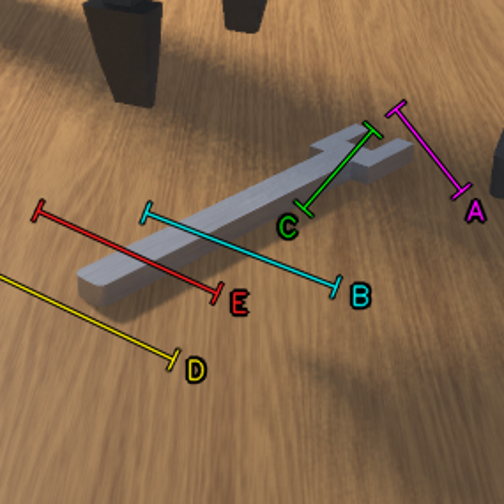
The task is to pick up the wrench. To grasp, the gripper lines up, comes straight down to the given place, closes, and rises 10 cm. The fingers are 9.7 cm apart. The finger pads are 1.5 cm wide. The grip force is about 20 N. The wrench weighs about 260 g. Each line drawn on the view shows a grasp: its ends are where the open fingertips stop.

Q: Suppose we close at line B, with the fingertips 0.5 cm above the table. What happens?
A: It's held firmly, and lifts cleanly.
